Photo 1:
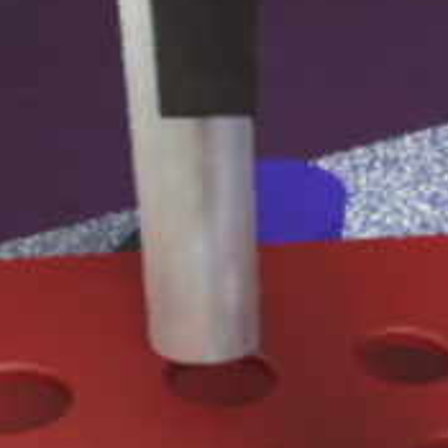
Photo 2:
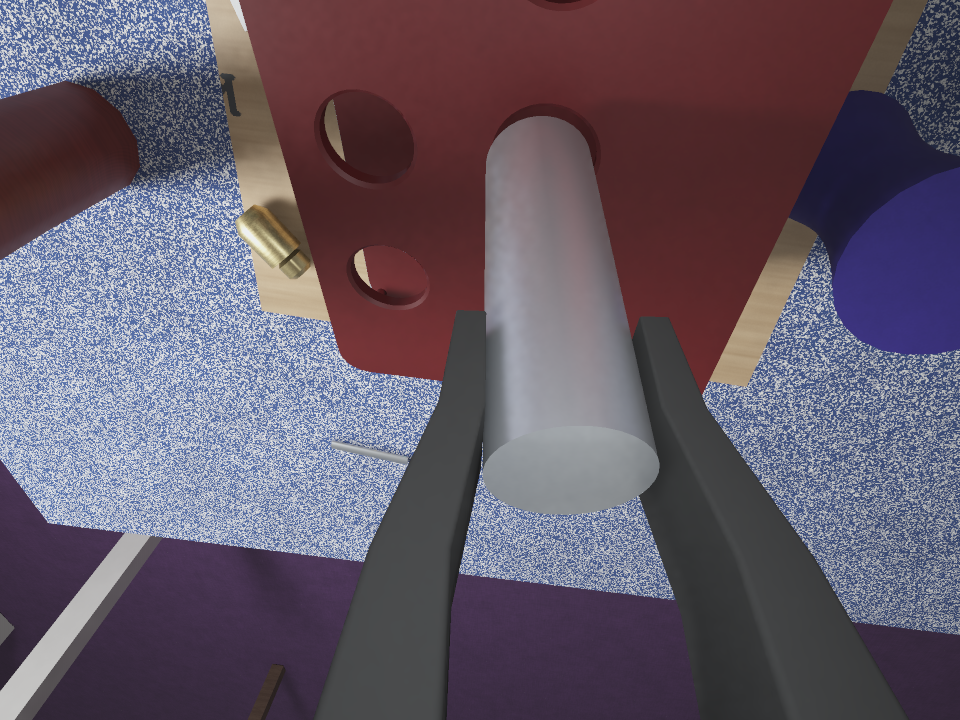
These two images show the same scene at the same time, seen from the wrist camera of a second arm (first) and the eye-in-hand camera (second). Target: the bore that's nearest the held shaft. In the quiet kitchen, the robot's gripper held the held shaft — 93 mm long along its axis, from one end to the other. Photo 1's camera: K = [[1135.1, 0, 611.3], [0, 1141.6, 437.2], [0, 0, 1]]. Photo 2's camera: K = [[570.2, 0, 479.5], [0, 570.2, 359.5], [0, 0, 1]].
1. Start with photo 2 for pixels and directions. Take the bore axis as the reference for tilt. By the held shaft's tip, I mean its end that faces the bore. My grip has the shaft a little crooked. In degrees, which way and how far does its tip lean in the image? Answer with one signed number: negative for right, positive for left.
8.5°

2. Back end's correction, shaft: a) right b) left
b

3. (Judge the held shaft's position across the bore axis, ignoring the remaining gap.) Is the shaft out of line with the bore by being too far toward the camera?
Yes

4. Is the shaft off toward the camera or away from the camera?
toward the camera

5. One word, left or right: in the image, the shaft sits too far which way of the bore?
left

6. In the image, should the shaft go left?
No
